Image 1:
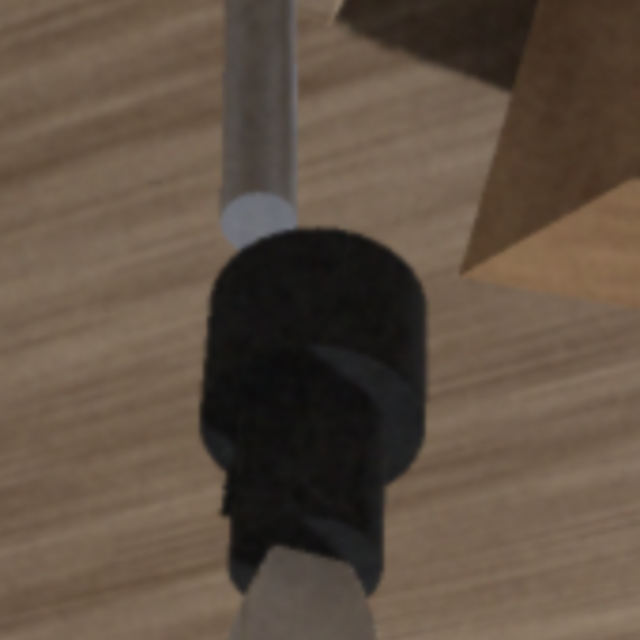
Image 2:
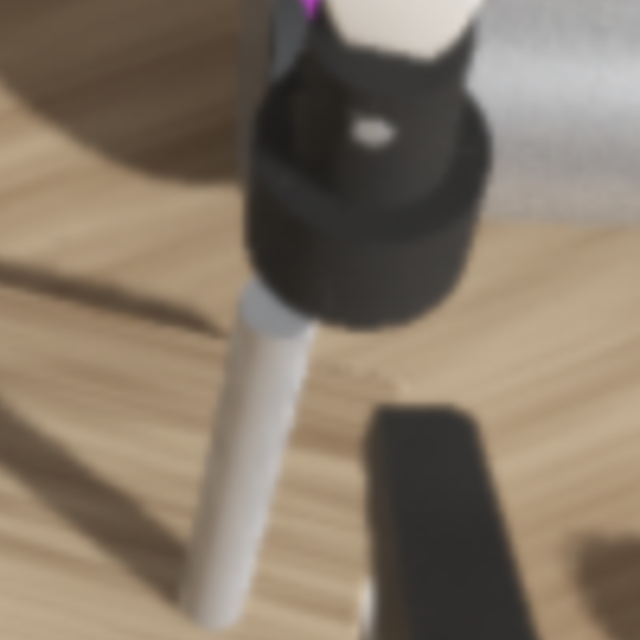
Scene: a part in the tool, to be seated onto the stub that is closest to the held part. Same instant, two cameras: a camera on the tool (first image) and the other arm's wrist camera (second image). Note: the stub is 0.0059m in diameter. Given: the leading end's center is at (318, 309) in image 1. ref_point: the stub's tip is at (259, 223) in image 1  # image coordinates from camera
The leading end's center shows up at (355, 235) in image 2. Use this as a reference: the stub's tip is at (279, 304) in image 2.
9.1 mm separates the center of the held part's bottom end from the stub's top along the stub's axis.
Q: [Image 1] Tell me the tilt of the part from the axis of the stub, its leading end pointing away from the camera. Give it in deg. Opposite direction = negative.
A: 0
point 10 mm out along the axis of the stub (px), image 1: (259, 317)
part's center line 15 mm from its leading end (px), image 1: (310, 461)
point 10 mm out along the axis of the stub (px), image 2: (296, 231)
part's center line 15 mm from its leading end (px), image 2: (377, 115)
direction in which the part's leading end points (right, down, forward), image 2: [0.04, 0.56, 0.83]
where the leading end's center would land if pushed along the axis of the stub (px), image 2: (338, 302)
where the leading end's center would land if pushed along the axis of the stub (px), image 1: (316, 223)
